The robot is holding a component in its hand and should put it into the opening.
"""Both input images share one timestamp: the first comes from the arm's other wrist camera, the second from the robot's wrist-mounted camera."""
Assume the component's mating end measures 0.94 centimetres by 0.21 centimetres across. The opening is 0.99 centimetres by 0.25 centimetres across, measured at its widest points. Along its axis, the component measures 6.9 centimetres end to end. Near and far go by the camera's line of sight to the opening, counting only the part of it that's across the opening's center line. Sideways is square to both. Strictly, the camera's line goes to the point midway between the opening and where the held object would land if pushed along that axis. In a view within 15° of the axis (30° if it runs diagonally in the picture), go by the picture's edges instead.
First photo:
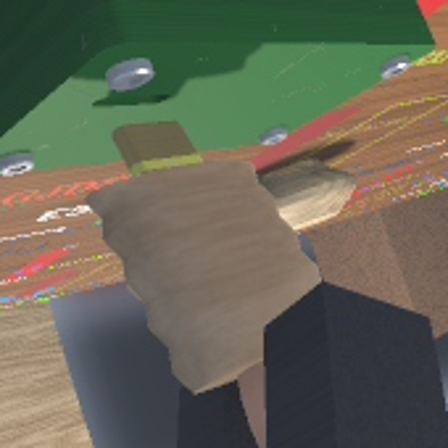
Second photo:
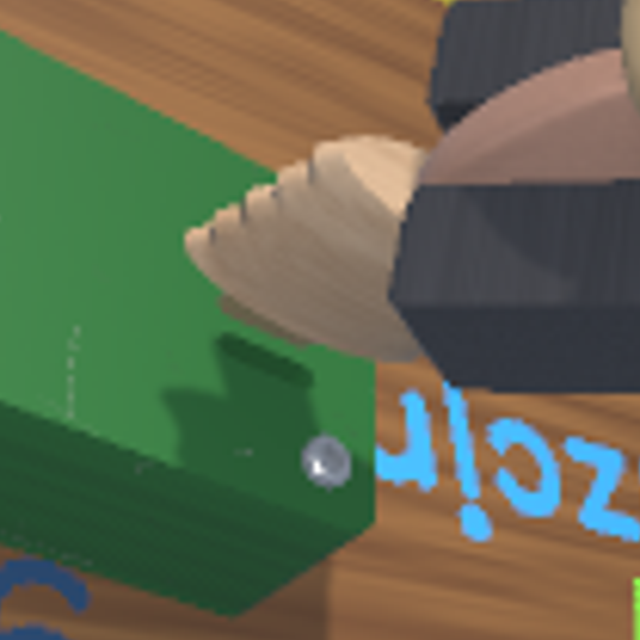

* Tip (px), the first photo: (145, 128)
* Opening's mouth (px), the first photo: (131, 100)
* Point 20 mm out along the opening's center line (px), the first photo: (188, 283)
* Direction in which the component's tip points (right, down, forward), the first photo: [-0.47, -0.73, 0.50]
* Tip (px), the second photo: (264, 320)
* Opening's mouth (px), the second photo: (268, 361)
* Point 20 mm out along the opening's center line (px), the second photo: (414, 240)
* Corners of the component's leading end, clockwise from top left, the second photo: (222, 290), (309, 330), (304, 350), (216, 310)
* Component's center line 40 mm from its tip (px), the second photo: (582, 155)
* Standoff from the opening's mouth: 2.5 mm
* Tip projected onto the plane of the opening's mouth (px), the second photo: (247, 335)
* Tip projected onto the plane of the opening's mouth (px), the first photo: (139, 106)
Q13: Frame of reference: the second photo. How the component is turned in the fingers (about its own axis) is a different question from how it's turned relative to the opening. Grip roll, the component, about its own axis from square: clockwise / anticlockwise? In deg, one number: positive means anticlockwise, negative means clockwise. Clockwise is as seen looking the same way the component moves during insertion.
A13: 0
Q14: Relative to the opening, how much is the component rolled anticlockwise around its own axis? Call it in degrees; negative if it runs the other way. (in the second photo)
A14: -1
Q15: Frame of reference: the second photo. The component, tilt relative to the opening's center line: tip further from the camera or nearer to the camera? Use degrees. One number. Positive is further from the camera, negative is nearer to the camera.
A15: 14
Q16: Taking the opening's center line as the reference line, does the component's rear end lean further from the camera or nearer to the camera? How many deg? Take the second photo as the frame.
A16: Nearer, 14 degrees
